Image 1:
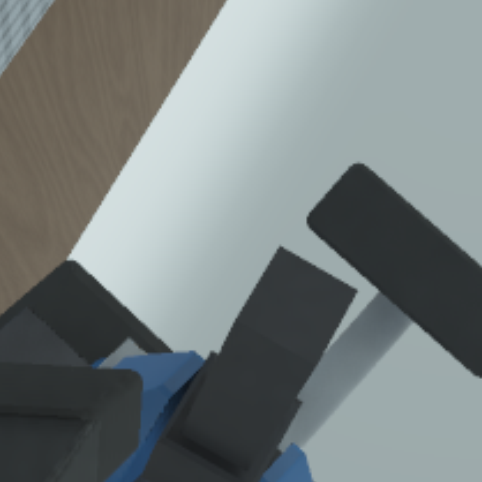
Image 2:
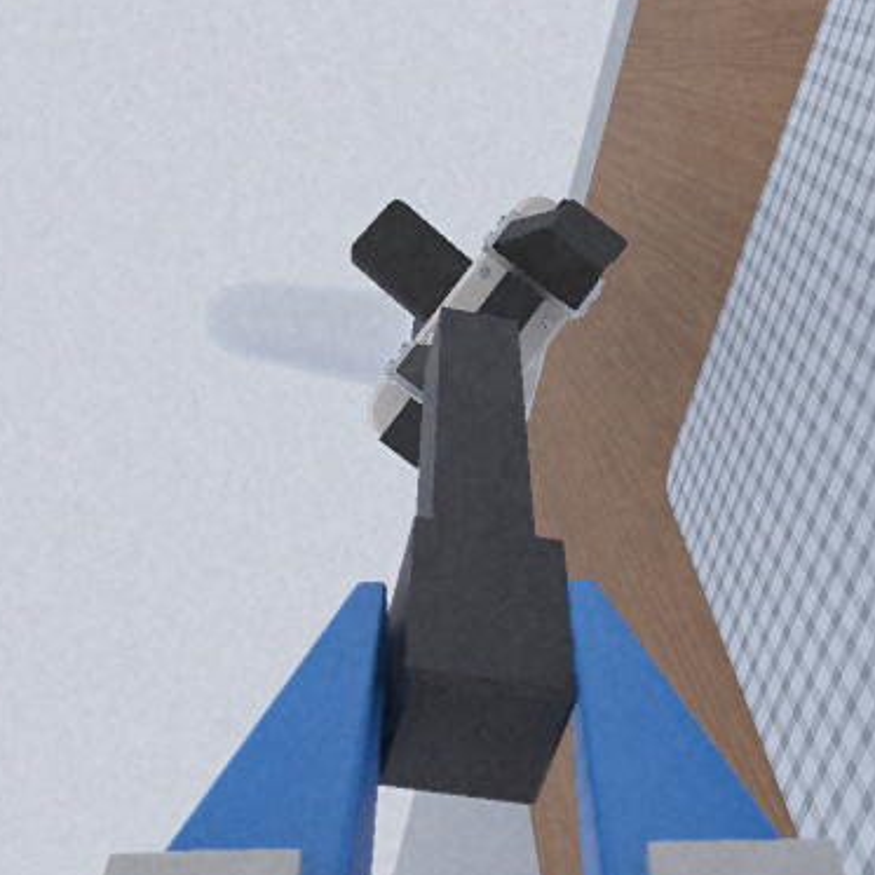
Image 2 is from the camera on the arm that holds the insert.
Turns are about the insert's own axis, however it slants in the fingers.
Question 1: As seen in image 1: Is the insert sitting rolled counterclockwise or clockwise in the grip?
counterclockwise
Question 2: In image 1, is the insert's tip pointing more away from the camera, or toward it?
toward
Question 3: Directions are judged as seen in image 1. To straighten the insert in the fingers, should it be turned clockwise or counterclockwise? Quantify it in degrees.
14° clockwise
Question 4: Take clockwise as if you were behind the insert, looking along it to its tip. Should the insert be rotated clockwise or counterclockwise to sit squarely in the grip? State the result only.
counterclockwise
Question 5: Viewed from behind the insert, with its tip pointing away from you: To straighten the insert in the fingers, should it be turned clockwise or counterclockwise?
counterclockwise
